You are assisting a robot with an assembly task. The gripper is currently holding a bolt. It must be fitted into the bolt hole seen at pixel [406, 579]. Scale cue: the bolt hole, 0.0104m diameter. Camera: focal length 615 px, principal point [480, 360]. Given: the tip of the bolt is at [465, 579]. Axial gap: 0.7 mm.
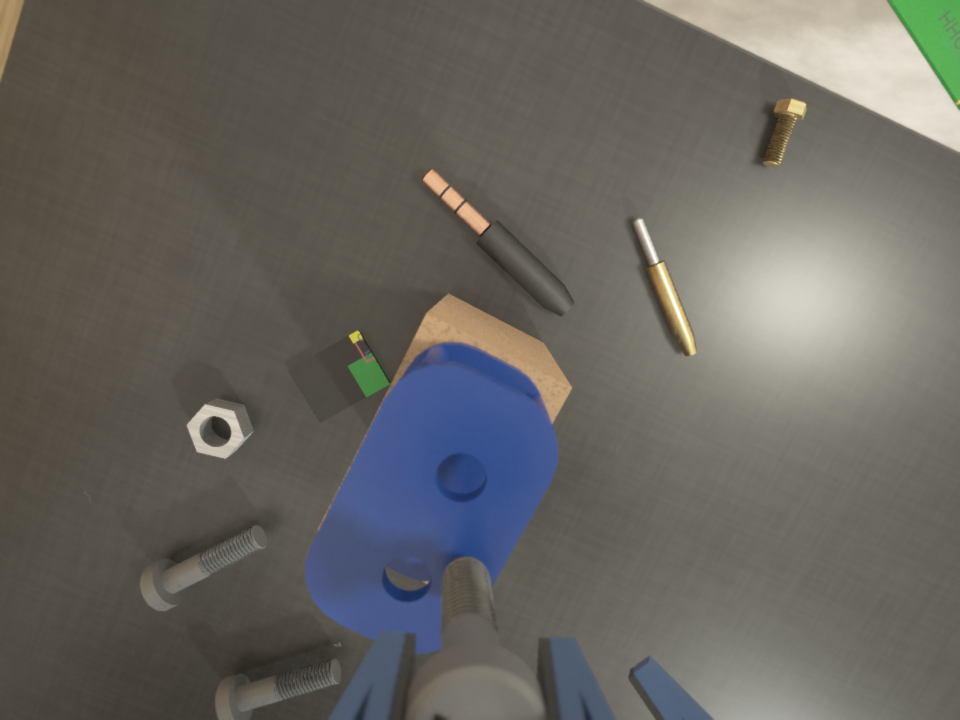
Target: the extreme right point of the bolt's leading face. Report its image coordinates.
[488, 582]
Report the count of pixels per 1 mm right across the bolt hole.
4.8
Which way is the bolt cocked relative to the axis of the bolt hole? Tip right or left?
left
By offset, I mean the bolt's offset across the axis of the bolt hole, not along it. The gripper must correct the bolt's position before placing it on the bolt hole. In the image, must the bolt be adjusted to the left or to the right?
To the left
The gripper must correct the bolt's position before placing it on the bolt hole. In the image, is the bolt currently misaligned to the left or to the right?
To the right
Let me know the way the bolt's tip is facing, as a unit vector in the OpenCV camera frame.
[-0.05, -0.07, 1.00]
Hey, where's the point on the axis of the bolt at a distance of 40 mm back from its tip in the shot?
[473, 700]
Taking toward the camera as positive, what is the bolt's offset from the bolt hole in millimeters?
2.5 mm
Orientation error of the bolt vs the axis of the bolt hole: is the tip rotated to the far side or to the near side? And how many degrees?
far side, 5.7°
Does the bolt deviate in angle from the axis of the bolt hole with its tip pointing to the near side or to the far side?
far side
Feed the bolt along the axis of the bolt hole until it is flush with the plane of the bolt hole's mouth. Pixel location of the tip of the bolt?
[465, 577]
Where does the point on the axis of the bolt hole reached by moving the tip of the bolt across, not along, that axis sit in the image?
[406, 580]
